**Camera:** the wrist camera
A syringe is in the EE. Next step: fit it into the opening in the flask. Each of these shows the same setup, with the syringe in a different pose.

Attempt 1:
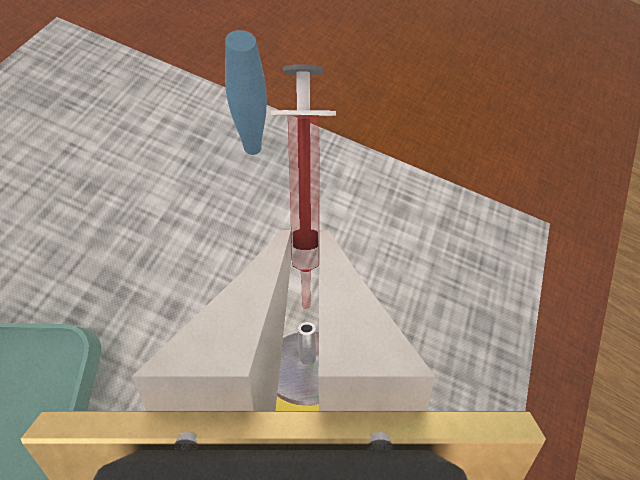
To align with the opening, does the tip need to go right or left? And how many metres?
0.0000 m
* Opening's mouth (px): (306, 328)
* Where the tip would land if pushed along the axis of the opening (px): (306, 328)
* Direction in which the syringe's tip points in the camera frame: [0.00, 0.94, 0.33]

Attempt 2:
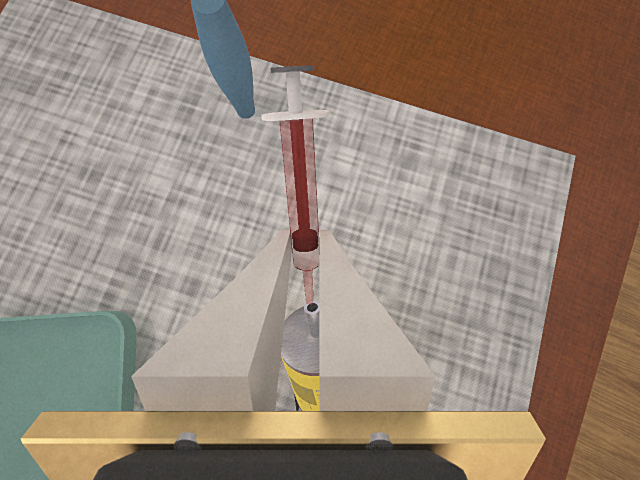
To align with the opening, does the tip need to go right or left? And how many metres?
Right, 0.0007 m
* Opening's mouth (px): (312, 307)
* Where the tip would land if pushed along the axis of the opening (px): (312, 313)
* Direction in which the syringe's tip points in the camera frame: [0.05, 0.89, 0.45]

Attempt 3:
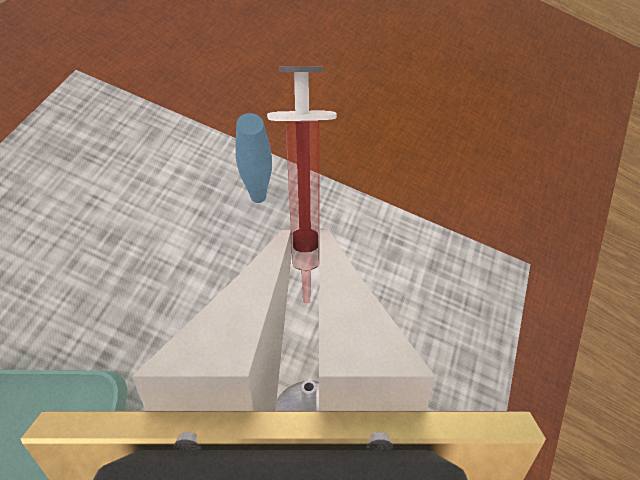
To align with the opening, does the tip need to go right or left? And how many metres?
0.0000 m
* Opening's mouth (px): (308, 386)
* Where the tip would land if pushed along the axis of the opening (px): (308, 386)
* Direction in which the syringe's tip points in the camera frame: [0.00, 0.88, 0.48]

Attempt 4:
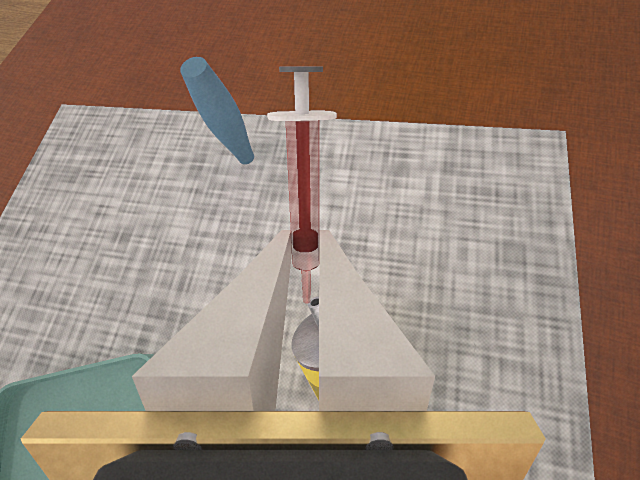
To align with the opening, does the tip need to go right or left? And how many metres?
Right, 0.0038 m
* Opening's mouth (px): (315, 302)
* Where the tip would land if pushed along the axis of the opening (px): (313, 315)
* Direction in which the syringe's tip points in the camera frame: [0.00, 0.88, 0.48]

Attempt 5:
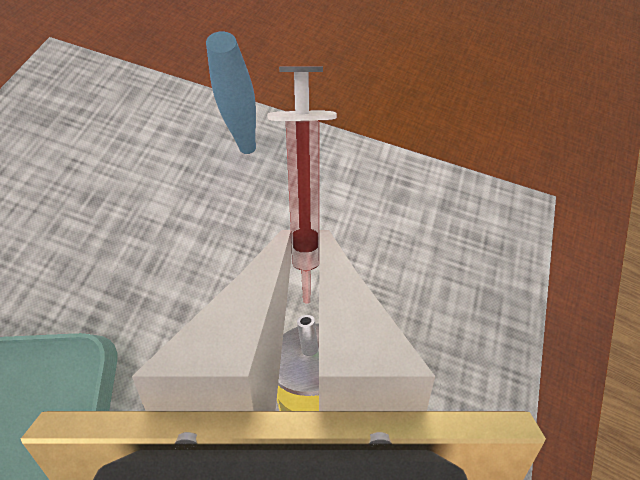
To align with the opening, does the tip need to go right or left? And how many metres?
Left, 0.0019 m
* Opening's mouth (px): (305, 320)
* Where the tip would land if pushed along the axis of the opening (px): (309, 318)
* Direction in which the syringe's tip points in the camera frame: [0.00, 0.88, 0.48]

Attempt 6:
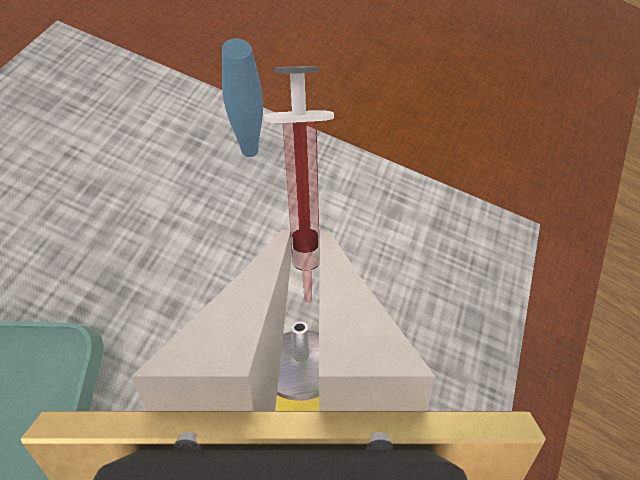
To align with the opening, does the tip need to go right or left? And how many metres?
Left, 0.0047 m
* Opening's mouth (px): (299, 327)
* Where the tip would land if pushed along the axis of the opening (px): (308, 327)
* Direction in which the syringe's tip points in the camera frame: [0.02, 0.87, 0.50]
